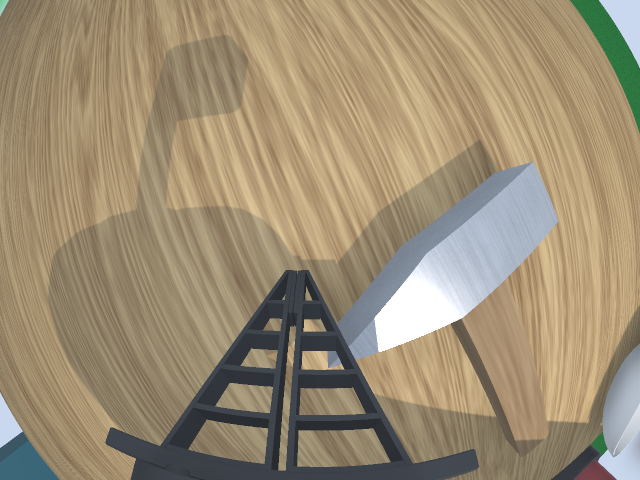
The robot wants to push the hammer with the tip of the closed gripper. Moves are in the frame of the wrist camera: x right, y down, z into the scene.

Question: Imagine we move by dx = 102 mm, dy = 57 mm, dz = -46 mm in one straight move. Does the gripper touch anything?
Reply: Yes
